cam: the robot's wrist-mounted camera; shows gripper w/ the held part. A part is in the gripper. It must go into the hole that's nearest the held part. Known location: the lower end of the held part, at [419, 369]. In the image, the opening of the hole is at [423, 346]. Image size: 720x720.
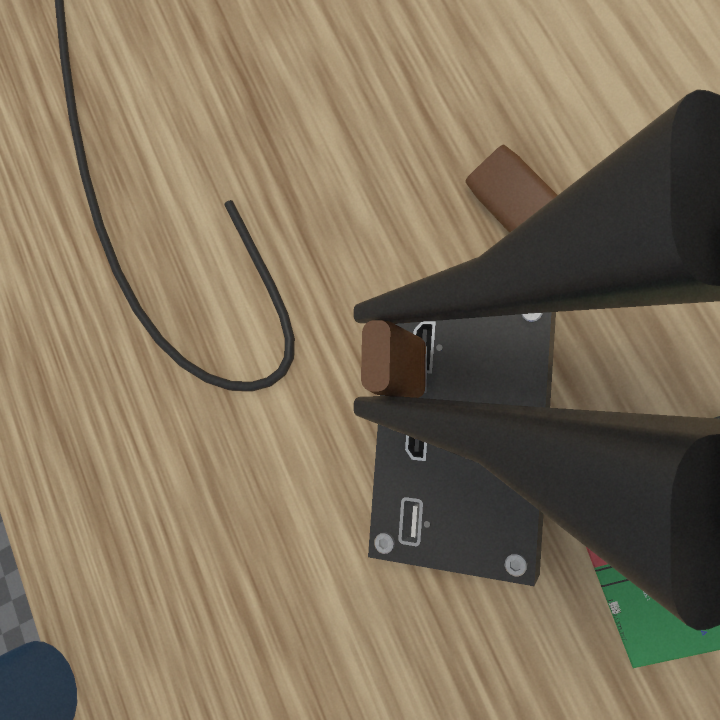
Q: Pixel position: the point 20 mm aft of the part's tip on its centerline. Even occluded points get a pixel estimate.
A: [404, 364]
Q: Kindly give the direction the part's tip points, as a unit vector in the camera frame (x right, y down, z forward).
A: [0.30, 0.08, 0.95]
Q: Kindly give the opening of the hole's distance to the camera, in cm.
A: 21.0 cm
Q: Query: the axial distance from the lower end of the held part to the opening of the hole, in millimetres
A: 6 mm
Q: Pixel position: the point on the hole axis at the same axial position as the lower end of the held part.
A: [418, 345]
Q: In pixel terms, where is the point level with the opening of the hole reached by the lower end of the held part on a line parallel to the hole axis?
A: [424, 370]
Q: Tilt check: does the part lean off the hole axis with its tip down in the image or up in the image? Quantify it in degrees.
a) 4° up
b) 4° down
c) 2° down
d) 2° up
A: c
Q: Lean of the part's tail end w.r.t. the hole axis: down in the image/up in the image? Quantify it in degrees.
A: Up, 2°
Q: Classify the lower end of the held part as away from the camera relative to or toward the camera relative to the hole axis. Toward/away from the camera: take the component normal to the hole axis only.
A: Toward
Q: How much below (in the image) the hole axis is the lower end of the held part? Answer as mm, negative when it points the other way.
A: 7
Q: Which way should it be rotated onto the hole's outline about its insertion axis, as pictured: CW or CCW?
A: CW
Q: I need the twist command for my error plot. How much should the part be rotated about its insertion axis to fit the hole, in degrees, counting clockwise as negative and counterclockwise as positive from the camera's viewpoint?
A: -3°
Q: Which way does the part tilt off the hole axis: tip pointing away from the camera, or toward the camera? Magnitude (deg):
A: Away, 4°
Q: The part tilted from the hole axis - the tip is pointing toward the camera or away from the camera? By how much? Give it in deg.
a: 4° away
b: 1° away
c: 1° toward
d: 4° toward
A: a
